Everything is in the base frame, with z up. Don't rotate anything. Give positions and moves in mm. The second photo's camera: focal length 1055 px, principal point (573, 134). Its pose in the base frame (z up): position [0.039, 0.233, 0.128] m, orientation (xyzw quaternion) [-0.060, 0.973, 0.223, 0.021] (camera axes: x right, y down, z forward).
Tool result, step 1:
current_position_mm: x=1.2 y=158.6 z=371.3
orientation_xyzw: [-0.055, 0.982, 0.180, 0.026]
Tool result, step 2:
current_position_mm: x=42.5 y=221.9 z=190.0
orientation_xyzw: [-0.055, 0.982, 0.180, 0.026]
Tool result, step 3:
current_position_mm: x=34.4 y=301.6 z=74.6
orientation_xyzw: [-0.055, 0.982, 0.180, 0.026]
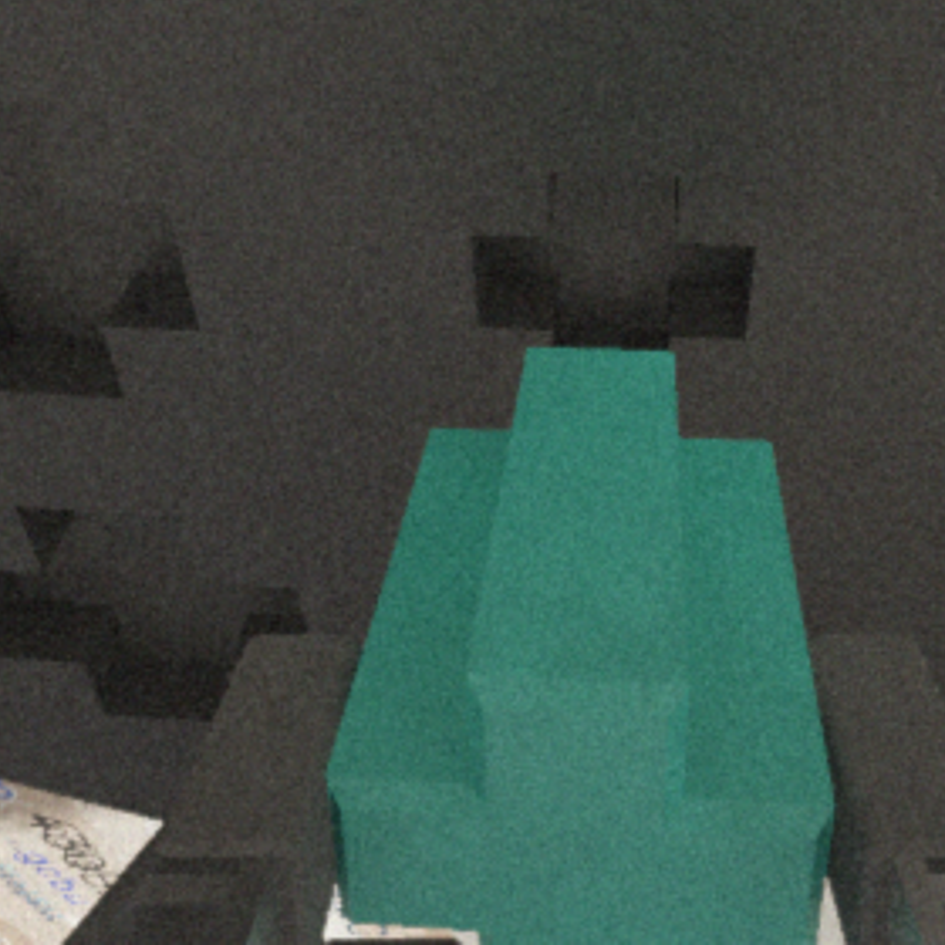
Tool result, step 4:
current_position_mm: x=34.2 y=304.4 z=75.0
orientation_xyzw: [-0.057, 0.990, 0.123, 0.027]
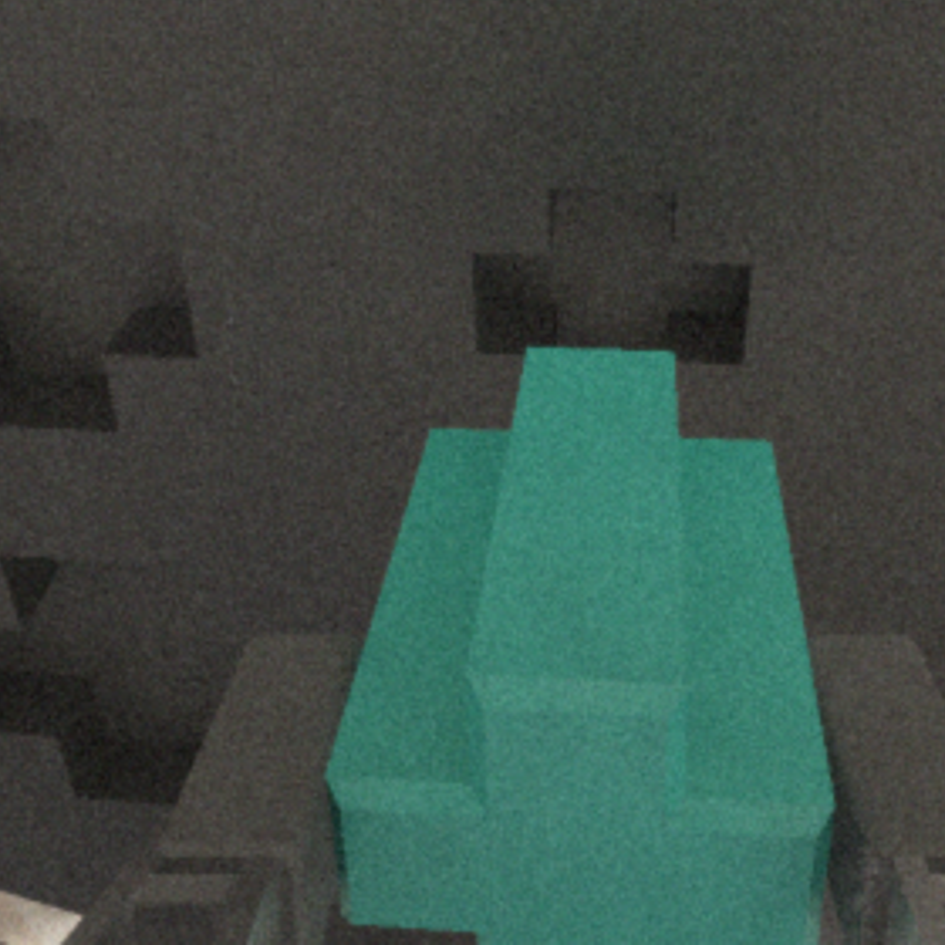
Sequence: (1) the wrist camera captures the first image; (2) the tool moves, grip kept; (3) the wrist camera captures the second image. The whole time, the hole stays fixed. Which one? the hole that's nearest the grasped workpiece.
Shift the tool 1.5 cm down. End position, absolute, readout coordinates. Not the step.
x=34.2 y=304.4 z=60.0
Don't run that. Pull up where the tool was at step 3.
x=34.4 y=301.6 z=74.6
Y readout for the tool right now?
304.4 mm
